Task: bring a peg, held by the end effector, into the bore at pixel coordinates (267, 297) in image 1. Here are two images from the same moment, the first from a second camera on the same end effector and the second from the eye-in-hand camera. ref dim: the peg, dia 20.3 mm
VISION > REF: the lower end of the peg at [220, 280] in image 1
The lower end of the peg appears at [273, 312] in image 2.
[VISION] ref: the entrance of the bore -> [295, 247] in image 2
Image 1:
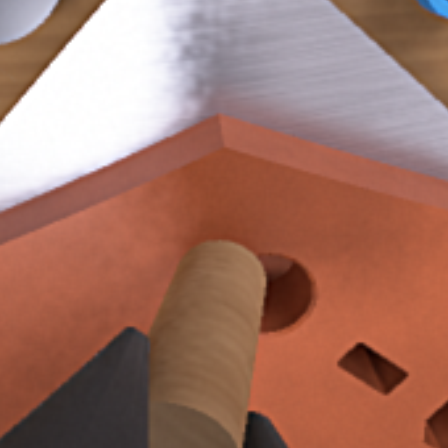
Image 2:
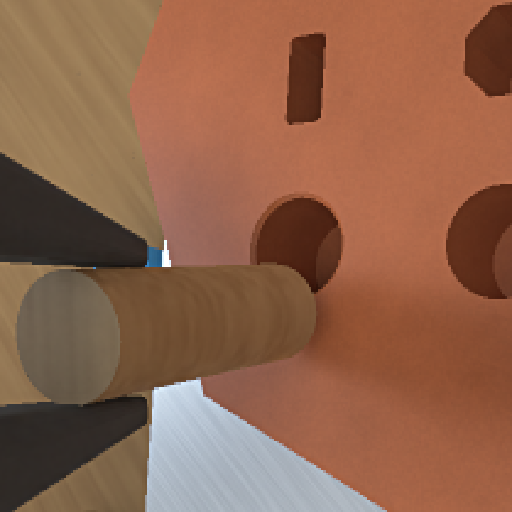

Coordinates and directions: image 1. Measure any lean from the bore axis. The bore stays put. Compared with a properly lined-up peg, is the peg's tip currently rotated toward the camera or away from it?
The tip is rotated 4° away from the camera.
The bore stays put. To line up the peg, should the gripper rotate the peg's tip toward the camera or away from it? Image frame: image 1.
Rotate the tip 4° toward the camera.
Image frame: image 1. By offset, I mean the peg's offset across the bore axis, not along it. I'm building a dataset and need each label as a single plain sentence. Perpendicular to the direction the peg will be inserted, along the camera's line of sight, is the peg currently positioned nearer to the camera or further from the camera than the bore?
It is positioned nearer to the camera.
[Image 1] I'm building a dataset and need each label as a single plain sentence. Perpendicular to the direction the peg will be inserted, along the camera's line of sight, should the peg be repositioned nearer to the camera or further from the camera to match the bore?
It should be repositioned further from the camera.
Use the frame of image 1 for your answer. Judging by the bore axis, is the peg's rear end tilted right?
no
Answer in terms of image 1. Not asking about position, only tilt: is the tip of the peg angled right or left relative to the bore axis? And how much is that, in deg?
right, 9°
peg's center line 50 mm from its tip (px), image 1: [182, 411]
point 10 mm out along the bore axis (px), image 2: [269, 240]
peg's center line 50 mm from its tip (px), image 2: [116, 331]
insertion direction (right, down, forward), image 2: [0.52, 0.08, 0.85]
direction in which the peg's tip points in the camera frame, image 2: [0.46, -0.07, 0.88]
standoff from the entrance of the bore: 8 mm
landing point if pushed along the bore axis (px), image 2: [293, 315]
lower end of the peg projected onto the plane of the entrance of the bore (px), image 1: [219, 265]
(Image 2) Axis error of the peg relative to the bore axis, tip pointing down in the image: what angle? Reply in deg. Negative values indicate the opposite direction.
-8
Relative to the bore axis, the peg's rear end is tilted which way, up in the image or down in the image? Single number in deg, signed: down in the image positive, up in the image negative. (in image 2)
8
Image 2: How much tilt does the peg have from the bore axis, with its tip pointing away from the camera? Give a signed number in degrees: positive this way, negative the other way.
6
